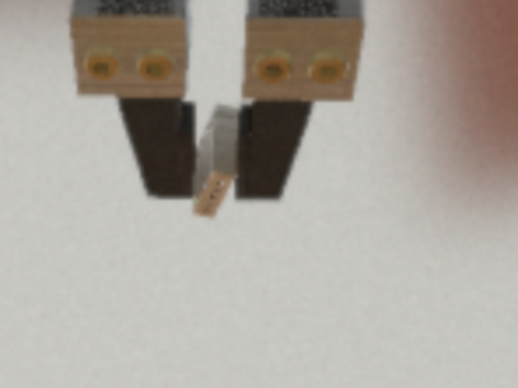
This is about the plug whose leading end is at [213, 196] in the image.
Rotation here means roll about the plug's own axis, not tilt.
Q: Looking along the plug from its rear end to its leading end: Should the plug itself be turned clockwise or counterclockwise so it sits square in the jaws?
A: clockwise
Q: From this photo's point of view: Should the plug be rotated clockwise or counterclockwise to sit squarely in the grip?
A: counterclockwise
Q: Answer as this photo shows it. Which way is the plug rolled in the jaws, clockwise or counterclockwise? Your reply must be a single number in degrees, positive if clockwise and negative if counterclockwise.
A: 16
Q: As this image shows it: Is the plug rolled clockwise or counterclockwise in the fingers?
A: clockwise
